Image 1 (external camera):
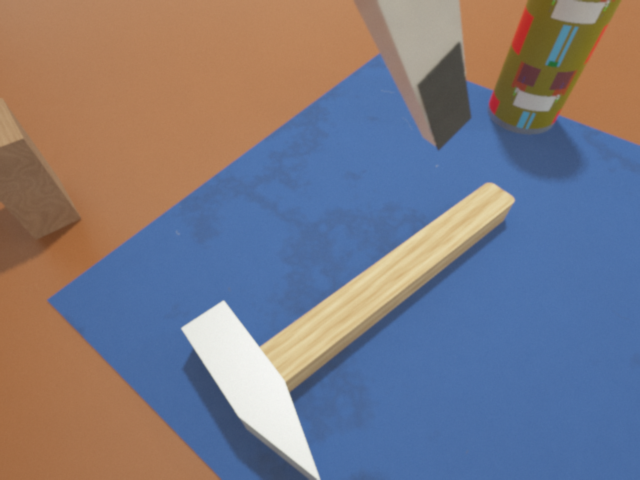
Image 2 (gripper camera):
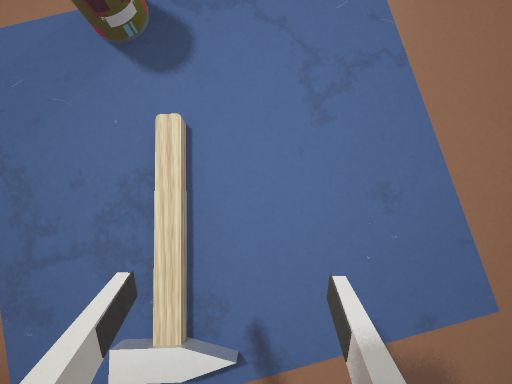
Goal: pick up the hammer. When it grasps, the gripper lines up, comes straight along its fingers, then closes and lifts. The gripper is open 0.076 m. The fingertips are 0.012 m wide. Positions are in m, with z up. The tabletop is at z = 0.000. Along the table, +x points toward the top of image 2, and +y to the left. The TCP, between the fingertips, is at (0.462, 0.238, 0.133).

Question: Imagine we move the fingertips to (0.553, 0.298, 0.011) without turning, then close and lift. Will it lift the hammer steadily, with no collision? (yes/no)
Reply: no
